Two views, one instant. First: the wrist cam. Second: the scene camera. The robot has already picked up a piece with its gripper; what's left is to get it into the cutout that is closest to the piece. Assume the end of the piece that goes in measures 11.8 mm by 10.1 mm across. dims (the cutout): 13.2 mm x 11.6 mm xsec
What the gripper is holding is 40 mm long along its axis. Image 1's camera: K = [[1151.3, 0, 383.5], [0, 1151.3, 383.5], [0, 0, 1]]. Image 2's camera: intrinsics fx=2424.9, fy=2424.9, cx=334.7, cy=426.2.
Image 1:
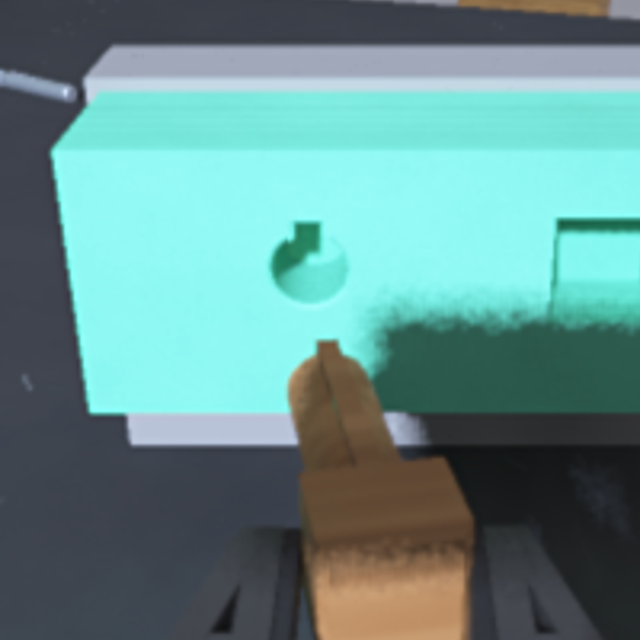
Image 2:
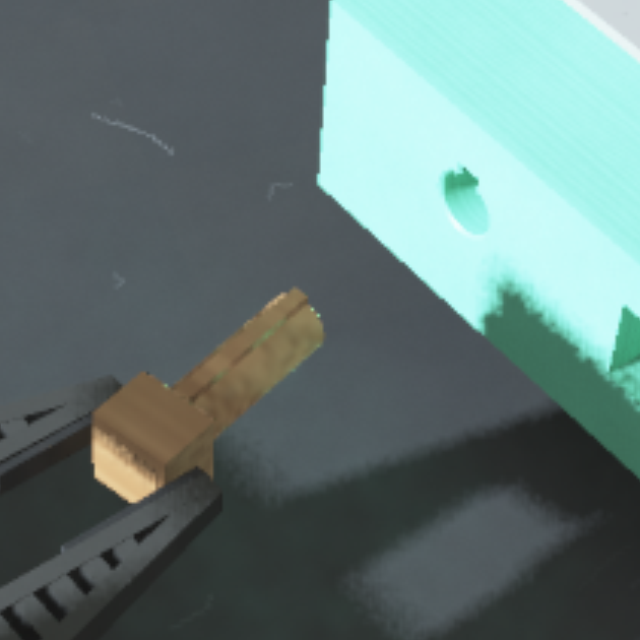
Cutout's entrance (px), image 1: [309, 270]
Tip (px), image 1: [327, 387]
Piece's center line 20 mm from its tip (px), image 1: [357, 478]
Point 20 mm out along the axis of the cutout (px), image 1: [300, 331]
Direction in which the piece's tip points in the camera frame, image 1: [-0.20, -0.47, 0.86]
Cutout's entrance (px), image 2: [463, 204]
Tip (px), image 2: [300, 319]
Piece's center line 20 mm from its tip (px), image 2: [215, 393]
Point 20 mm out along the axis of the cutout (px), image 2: [369, 258]
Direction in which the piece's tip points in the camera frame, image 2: [0.63, -0.58, 0.52]
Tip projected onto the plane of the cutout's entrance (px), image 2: [481, 214]
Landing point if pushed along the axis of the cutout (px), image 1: [338, 262]
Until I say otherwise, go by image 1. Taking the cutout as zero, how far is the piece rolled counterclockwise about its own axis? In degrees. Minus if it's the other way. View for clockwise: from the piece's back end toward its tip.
0
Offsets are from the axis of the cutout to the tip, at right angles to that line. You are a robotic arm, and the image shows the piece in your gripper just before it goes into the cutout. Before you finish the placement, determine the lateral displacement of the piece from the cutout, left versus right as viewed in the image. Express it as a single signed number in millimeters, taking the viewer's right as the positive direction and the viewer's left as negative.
+4.2 mm
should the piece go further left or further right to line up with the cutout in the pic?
further left
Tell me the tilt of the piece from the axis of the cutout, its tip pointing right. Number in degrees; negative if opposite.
-11
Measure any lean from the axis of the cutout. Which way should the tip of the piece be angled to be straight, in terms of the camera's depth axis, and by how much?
Toward the camera, 2°
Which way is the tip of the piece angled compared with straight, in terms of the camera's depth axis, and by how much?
Away from the camera, 2°
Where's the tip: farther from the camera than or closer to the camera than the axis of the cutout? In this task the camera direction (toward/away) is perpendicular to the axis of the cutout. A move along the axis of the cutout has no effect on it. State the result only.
Closer
